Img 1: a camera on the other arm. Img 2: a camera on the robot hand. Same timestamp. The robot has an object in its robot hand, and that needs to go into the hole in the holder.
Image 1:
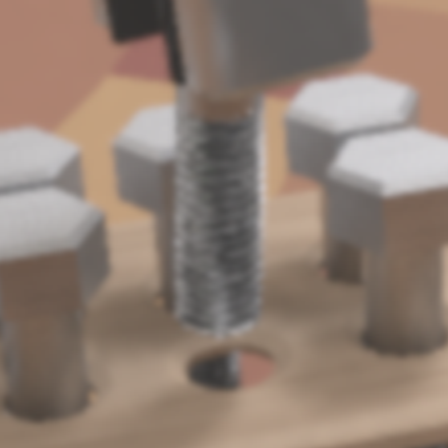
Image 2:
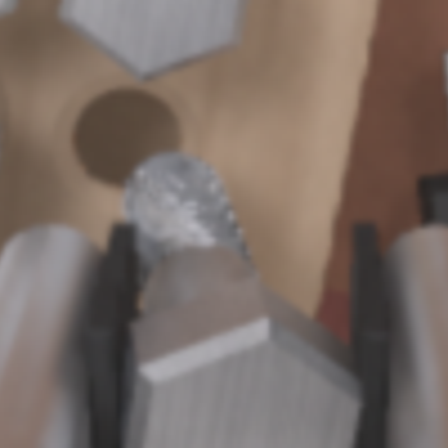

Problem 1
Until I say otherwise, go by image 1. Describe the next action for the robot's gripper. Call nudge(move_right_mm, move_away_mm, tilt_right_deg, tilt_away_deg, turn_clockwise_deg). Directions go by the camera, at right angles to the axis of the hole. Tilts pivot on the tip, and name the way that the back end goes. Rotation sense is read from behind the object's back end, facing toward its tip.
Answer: nudge(0.9, 5.3, -5, 4, 0)
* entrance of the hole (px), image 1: [229, 357]
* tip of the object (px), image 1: [218, 315]
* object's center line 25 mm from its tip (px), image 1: [219, 119]
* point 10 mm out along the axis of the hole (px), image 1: [224, 283]
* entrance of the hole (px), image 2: [127, 144]
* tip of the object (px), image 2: [173, 199]
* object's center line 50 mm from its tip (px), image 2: [239, 418]
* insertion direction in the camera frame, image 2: [-0.06, -0.18, 0.98]
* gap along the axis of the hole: 9 mm
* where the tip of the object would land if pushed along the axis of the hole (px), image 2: [173, 169]
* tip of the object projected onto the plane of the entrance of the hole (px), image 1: [223, 380]
